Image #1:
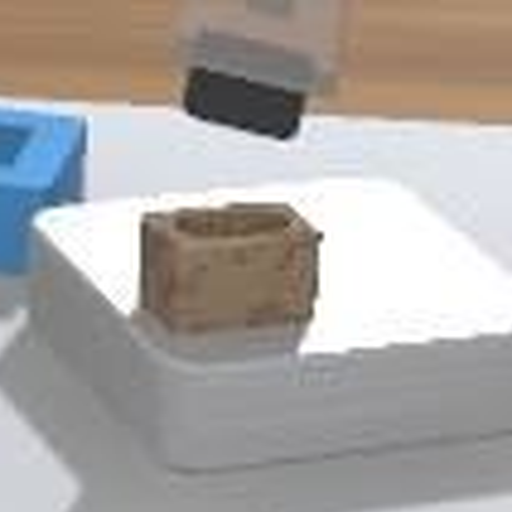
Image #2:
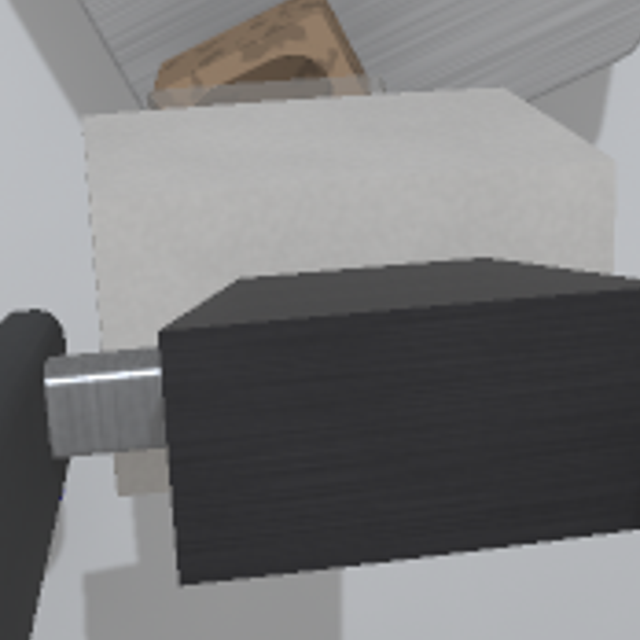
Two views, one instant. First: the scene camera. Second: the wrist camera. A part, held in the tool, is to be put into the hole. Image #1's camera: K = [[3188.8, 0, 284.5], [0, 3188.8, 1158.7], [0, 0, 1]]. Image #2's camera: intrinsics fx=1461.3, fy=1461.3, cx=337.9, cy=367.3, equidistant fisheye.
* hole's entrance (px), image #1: [232, 224]
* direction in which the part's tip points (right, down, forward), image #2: [-0.19, -0.37, 0.91]
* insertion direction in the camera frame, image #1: [-0.07, 0.79, 0.60]
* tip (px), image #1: [238, 123]
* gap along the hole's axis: 16.2 mm
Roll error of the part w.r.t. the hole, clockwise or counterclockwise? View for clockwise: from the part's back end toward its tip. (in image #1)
clockwise
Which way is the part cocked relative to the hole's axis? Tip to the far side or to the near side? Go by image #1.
near side
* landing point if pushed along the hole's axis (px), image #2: [261, 106]
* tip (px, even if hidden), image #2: [258, 149]
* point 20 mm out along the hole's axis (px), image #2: [257, 161]
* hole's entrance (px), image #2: [261, 107]
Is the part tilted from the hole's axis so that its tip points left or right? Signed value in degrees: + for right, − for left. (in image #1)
-10
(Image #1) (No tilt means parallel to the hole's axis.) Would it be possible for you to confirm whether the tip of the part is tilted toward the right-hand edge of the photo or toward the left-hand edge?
It is tilted toward the left-hand edge.
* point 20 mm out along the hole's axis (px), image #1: [240, 99]
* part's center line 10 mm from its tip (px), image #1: [253, 59]
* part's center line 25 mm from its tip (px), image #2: [290, 204]
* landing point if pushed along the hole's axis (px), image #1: [232, 224]
